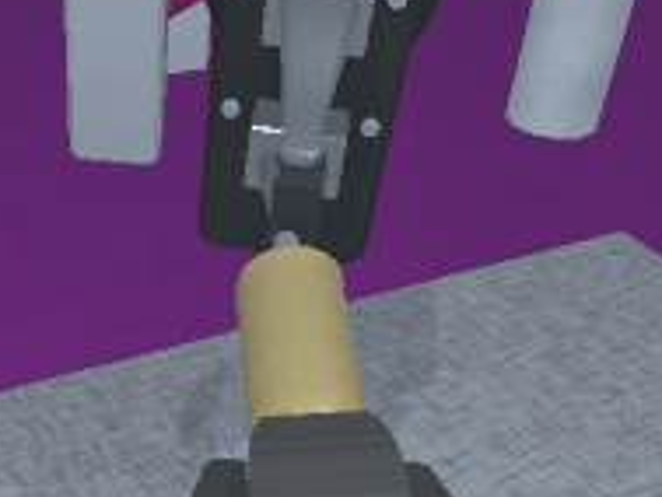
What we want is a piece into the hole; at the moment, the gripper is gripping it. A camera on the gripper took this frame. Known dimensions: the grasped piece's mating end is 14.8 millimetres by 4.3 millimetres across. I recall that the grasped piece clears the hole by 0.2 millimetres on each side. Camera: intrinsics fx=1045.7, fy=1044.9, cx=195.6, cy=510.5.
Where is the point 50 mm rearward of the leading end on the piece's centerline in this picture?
[316, 483]

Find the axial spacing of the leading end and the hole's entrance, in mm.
29 mm

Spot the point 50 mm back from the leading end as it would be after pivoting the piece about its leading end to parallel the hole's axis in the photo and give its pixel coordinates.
[260, 468]

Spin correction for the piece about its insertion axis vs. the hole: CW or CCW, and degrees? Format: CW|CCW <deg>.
CW 7.6

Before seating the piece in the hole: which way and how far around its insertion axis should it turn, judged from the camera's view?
clockwise 7.6°

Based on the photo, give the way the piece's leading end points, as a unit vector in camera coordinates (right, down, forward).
[-0.03, -0.76, 0.65]

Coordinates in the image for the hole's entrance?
[290, 252]

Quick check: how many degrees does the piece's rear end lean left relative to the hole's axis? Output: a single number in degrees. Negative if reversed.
-9.1

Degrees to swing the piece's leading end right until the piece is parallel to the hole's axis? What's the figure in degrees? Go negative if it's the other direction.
+9.1

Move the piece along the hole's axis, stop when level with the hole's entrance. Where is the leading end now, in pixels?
[296, 181]

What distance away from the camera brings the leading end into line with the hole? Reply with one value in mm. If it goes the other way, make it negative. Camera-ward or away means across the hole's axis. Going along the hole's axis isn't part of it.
+15

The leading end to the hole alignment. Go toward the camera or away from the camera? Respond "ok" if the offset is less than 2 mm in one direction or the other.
away

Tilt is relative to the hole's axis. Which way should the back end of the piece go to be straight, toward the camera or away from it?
Toward the camera, by 2.7°.

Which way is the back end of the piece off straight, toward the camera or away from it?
Away from the camera, by 2.7°.

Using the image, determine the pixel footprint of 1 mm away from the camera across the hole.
4.4

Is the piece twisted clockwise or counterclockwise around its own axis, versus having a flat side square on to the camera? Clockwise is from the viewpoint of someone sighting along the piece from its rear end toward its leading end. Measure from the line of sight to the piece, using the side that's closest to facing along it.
clockwise

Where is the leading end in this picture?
[285, 266]
